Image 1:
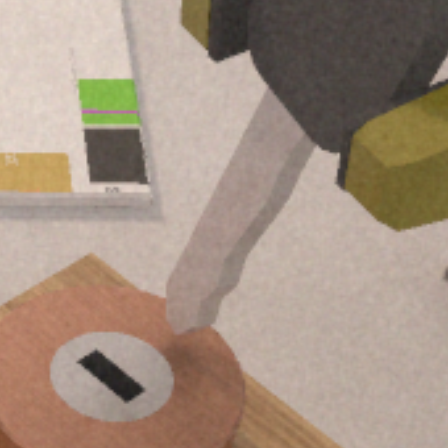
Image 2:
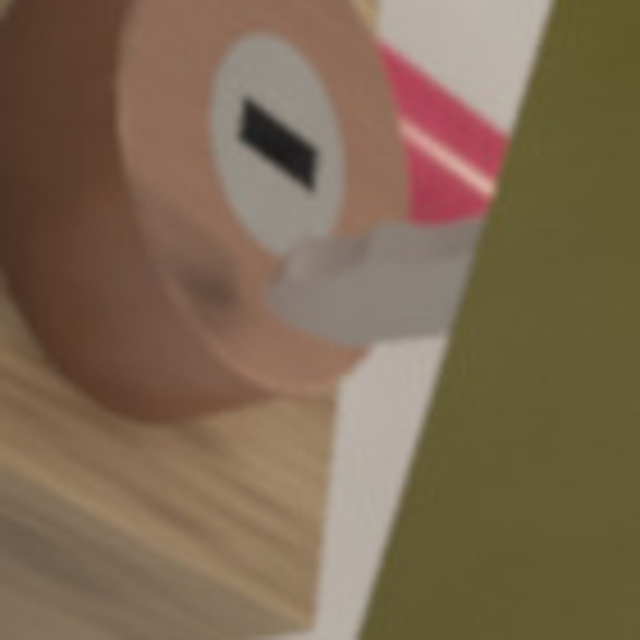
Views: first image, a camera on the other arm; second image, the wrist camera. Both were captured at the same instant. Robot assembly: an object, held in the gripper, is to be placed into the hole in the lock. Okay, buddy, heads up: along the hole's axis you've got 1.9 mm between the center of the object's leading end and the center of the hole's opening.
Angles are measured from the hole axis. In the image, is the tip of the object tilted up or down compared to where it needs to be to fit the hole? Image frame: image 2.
up
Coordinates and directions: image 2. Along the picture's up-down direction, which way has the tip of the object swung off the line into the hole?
Upward
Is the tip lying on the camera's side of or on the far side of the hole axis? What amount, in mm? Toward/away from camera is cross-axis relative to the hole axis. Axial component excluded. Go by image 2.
camera's side, 5.7 mm
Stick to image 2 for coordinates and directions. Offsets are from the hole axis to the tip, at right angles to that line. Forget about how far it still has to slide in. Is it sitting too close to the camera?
Yes
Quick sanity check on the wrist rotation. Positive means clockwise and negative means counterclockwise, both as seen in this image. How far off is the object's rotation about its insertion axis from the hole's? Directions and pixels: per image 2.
17°
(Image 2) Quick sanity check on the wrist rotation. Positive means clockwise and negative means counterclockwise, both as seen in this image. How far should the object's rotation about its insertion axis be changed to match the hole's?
-17°
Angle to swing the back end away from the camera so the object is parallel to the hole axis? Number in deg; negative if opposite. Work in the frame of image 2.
+10
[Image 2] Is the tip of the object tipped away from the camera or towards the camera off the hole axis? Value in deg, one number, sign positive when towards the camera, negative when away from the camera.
-10
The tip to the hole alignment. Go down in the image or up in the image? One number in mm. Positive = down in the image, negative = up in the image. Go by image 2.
-8.3
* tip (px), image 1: (181, 326)
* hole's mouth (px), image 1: (111, 376)
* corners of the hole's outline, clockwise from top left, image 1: (76, 361), (96, 349), (146, 390), (126, 403)
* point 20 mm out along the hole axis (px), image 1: (143, 242)
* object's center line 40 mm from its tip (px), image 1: (346, 23)
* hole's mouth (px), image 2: (278, 145)
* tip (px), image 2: (281, 290)
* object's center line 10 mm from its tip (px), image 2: (415, 274)
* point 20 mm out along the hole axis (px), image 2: (567, 69)
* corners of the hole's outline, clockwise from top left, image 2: (243, 93), (318, 149), (313, 195), (236, 140)
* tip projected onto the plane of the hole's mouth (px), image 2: (255, 297)
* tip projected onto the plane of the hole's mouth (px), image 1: (178, 337)
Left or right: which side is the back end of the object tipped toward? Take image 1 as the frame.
Right
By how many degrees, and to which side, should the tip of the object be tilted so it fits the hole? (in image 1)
10° to the right
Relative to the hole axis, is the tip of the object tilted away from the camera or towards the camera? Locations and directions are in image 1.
towards
